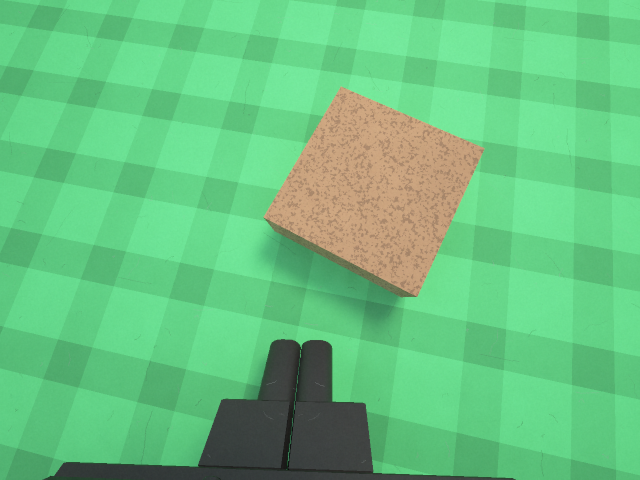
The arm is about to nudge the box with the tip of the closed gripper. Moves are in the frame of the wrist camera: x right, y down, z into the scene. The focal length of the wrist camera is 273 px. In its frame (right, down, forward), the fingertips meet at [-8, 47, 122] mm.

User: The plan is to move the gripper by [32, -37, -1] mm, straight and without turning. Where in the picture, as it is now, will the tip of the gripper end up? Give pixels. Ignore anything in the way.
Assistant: [374, 261]

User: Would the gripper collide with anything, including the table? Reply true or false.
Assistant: true
